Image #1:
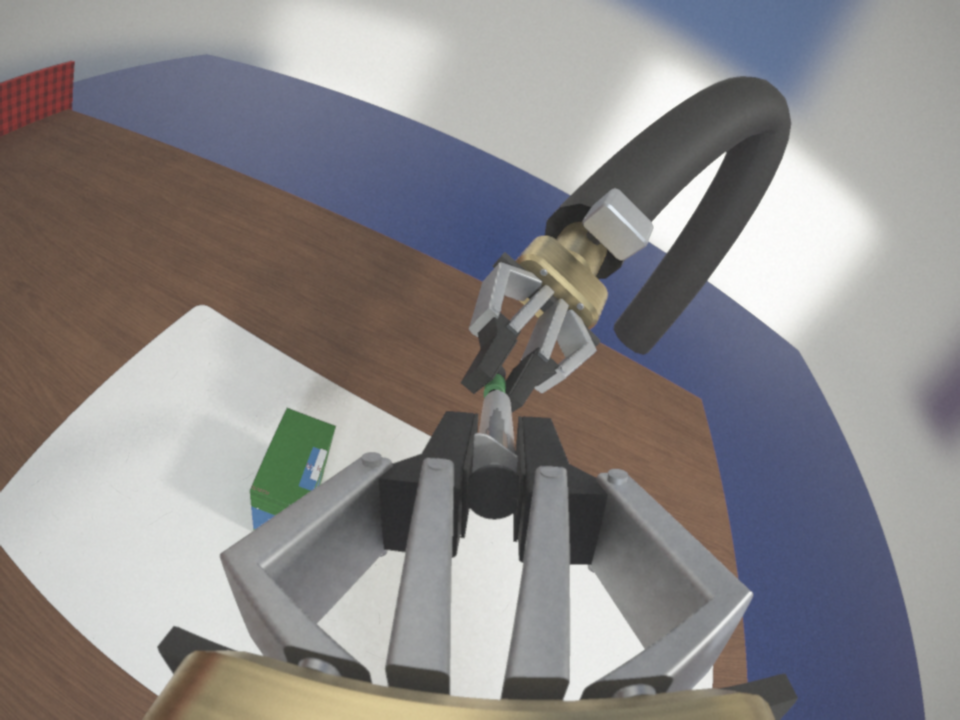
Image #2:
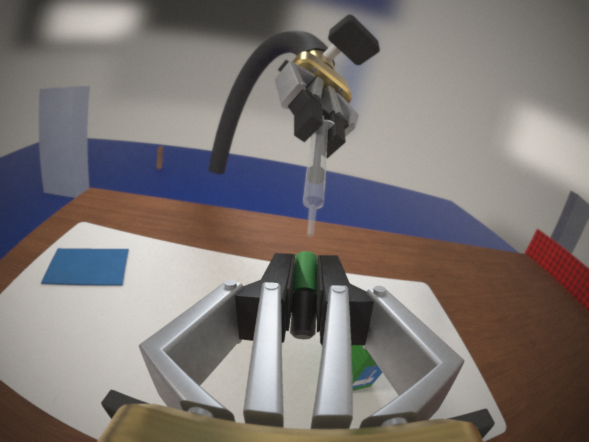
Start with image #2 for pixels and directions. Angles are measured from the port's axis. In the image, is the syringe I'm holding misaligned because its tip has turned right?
No
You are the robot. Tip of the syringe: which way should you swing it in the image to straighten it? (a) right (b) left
a
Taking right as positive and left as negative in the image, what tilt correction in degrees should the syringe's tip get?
3°
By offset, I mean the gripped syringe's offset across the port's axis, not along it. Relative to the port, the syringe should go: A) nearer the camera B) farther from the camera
B
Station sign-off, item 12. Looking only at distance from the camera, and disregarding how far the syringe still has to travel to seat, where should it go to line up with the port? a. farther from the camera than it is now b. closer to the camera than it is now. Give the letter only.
a
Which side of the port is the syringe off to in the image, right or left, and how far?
Right, 2 mm
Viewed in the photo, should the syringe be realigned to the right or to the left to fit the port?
Left
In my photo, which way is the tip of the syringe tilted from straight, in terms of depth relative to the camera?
Away from the camera
